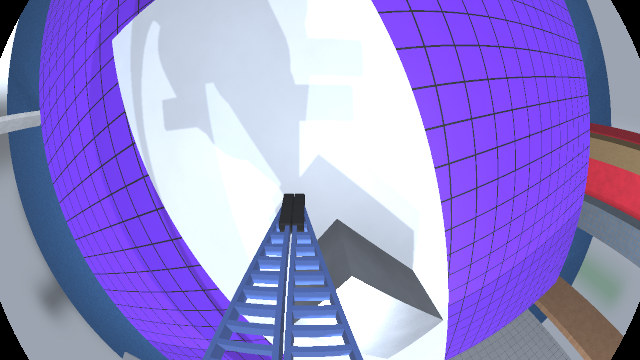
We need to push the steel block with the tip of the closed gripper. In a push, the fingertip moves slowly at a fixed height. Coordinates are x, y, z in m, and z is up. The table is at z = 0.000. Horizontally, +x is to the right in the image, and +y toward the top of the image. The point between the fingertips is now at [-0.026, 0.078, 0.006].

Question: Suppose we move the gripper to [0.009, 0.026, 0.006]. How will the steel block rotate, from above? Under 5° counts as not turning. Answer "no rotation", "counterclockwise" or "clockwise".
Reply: no rotation

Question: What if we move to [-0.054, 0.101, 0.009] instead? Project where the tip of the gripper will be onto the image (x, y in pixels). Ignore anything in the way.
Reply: [250, 165]

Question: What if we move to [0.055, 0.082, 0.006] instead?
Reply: [408, 190]

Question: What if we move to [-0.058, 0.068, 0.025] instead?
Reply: [243, 223]
